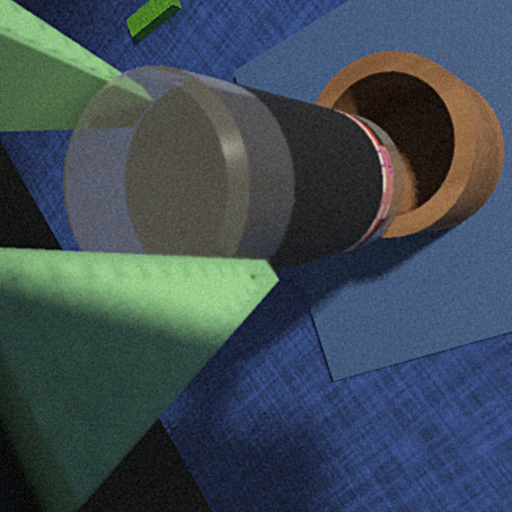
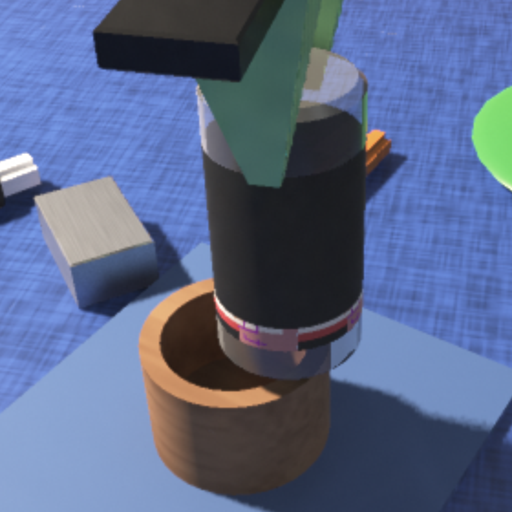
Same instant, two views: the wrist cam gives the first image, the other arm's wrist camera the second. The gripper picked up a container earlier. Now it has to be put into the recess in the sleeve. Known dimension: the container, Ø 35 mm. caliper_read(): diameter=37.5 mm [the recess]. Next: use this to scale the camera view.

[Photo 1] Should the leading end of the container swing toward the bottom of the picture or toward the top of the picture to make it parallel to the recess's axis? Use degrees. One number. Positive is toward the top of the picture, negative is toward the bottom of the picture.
-1
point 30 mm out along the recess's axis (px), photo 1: [325, 131]
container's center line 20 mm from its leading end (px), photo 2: [288, 271]

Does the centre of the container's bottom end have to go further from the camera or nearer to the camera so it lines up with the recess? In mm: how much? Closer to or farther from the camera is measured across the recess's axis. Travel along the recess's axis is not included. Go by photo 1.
9 mm nearer
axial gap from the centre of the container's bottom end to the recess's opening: 2 mm

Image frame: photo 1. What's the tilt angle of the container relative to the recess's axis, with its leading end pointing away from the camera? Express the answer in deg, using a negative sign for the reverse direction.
3
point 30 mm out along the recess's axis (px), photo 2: [227, 241]
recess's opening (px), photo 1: [384, 144]
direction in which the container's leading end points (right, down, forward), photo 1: [0.38, -0.03, 0.92]
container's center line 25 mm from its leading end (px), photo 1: [295, 182]
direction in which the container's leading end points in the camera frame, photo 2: [0.01, 0.81, 0.59]

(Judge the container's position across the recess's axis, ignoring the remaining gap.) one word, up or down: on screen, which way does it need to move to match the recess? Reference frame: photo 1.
up

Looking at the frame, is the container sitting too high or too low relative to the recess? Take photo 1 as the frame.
Too low
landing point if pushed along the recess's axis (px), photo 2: [290, 343]
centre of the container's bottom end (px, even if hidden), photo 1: [343, 182]
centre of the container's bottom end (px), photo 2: [290, 336]
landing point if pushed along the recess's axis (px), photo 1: [348, 182]
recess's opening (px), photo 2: [235, 336]
